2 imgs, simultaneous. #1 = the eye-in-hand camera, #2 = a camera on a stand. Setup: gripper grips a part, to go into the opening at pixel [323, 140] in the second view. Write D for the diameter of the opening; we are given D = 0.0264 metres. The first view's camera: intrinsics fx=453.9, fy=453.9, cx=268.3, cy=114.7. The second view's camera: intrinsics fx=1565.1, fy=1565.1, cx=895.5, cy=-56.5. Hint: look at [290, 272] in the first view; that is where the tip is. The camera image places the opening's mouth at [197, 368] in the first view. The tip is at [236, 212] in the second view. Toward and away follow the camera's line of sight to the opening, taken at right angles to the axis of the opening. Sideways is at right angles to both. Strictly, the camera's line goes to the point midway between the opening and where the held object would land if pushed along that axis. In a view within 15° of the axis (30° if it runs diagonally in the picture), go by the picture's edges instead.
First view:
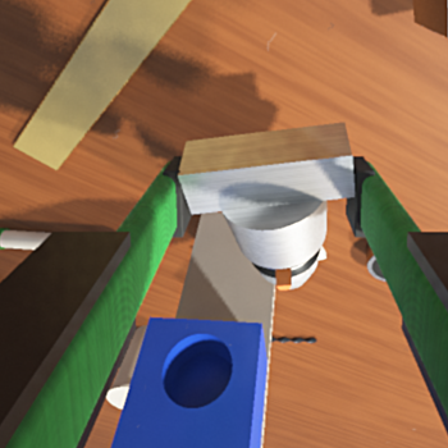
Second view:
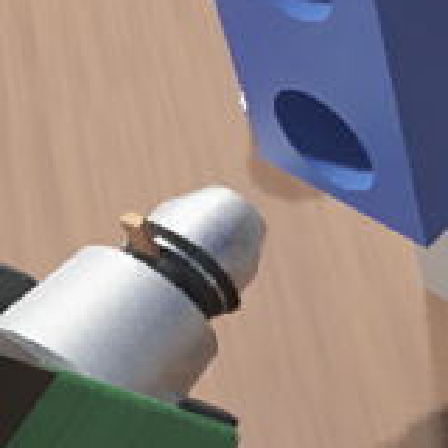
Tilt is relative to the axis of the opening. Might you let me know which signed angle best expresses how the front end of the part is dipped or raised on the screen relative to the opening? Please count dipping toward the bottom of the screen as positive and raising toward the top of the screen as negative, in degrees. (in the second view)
-6°
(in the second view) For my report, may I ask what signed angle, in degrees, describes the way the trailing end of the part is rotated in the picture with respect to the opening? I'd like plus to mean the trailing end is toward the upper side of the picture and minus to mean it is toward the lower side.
-6°
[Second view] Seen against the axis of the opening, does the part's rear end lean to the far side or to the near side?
near side
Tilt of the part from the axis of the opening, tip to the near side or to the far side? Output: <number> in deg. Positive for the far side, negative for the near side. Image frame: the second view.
2
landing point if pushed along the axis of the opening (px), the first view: [290, 276]
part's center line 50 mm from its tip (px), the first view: [272, 189]
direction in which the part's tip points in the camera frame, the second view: [0.40, -0.61, 0.69]
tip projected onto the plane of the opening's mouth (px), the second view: [246, 203]
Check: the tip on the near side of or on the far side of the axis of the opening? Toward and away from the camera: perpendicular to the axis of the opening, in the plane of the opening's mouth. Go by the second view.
far side
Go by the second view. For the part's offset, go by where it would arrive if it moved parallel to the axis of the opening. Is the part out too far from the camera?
Yes
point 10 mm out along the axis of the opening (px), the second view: [286, 172]
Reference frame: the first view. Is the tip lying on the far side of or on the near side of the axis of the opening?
far side
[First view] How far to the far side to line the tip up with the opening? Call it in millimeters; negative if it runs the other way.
-29.5
